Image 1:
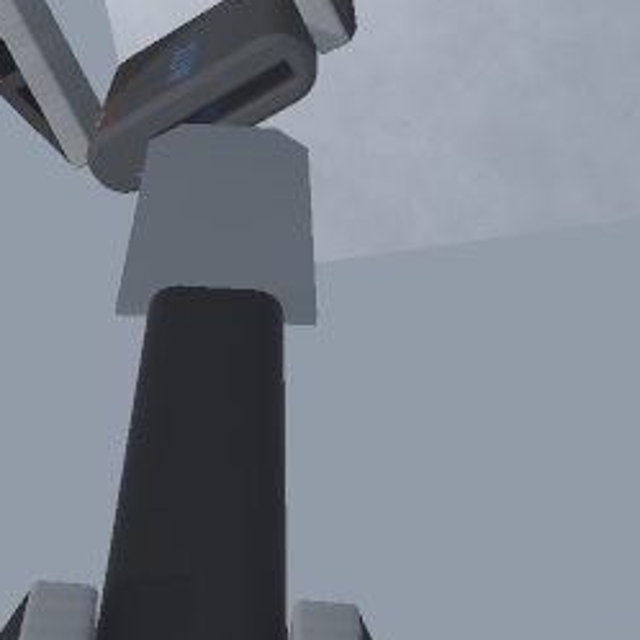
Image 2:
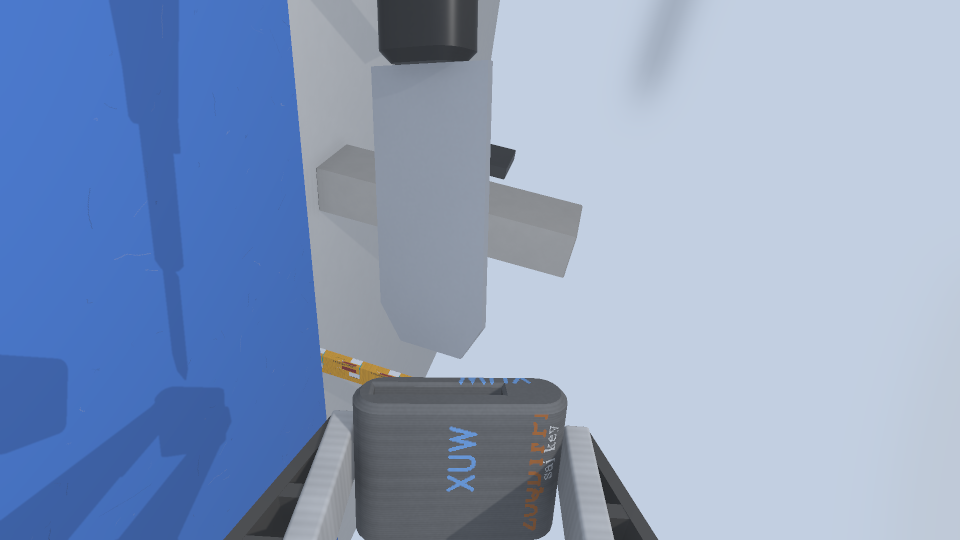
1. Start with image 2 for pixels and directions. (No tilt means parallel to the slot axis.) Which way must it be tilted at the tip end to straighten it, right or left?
left

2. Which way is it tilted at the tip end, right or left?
right

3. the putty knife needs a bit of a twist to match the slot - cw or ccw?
ccw

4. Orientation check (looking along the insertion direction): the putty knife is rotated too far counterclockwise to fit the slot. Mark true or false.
False

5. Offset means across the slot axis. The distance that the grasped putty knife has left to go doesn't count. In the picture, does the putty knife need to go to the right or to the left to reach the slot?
It needs to go to the right.

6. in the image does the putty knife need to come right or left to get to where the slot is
right
